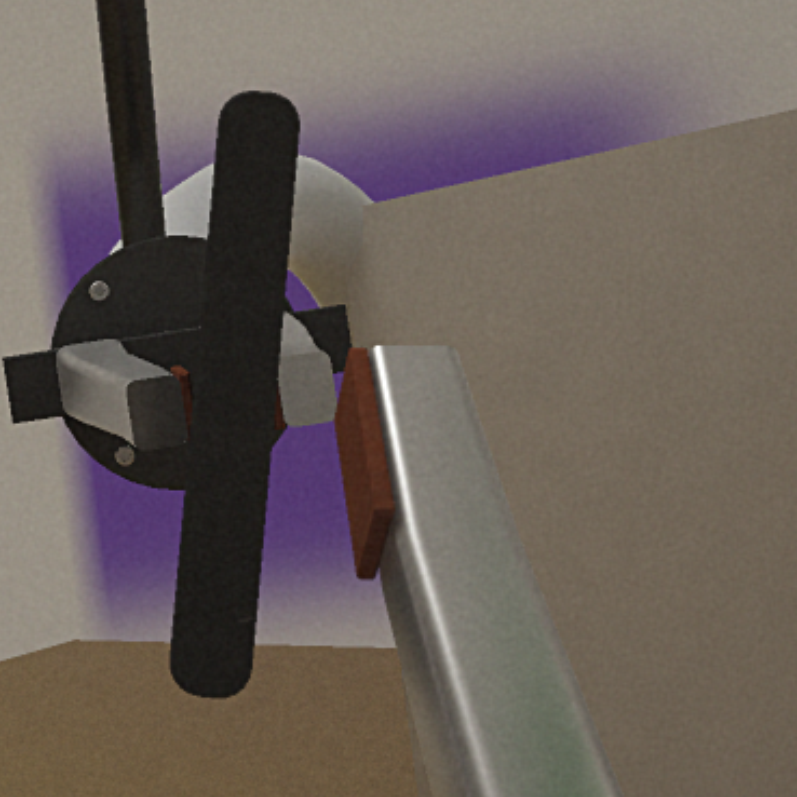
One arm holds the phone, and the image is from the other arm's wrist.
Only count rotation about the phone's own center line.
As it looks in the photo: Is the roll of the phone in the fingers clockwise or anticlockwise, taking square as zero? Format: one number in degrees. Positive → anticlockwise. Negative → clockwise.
-14
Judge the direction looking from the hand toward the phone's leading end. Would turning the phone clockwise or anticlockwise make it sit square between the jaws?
clockwise
